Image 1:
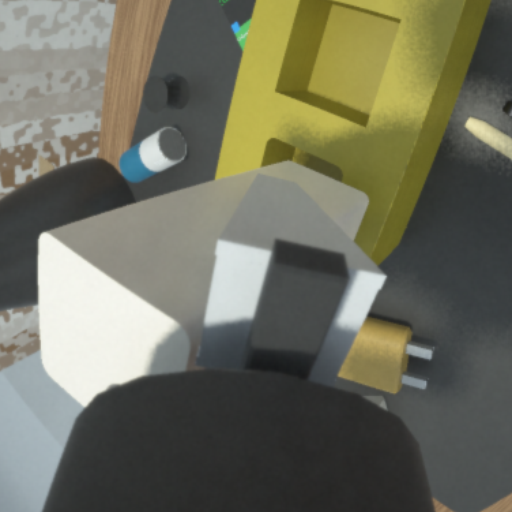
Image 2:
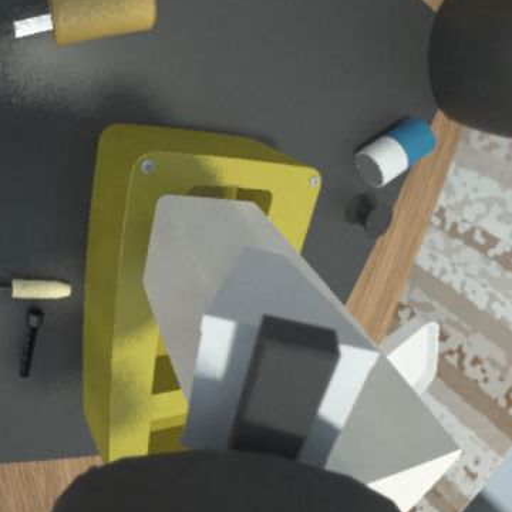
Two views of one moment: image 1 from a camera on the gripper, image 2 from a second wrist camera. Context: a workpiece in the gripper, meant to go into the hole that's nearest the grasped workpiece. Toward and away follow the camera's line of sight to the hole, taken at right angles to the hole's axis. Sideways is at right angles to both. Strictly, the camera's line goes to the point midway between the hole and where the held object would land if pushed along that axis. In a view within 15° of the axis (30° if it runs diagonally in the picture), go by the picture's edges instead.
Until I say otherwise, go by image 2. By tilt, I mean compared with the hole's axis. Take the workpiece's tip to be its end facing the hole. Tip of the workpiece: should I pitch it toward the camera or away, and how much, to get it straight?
Toward, 1.9°

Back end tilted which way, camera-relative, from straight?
Toward the camera.

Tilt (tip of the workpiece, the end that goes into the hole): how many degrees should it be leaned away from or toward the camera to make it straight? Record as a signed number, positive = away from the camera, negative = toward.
-1.9°

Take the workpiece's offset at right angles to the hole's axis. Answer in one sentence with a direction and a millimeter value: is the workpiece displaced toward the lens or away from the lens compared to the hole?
It is displaced 14.5 mm toward the lens.

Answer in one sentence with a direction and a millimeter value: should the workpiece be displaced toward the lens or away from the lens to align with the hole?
It should be displaced 14.5 mm away from the lens.

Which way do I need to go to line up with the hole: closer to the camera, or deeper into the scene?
Deeper into the scene.

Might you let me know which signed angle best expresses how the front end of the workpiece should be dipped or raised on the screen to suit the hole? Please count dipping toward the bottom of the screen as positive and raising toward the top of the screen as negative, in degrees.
+8.2°
